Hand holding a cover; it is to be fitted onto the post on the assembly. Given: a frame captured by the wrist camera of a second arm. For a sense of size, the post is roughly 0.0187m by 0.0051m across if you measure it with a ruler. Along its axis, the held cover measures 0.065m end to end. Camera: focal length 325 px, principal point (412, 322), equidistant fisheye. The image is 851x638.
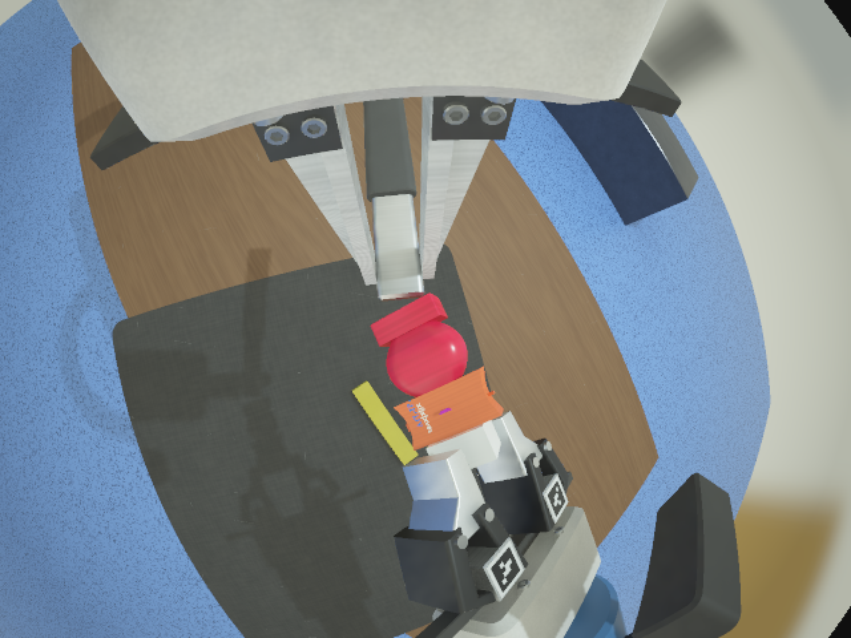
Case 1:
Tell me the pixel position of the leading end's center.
(404, 311)
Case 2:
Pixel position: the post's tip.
(401, 298)
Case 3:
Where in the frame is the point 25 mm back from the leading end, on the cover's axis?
(430, 368)
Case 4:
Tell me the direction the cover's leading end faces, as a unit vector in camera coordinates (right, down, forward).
[-0.41, -0.89, 0.21]
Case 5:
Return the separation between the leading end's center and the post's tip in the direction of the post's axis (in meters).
0.0047
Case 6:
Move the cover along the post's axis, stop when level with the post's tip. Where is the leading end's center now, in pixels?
(403, 299)
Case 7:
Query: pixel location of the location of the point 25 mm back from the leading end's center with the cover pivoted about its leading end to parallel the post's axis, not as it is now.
(411, 373)
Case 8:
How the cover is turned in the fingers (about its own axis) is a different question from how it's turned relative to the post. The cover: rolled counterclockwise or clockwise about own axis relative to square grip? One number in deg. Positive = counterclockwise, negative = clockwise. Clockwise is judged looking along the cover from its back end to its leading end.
-27
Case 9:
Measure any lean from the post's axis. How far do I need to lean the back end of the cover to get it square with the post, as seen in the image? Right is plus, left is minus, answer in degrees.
-18°
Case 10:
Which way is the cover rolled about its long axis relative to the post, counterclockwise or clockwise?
Counterclockwise
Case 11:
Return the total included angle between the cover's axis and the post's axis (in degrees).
18
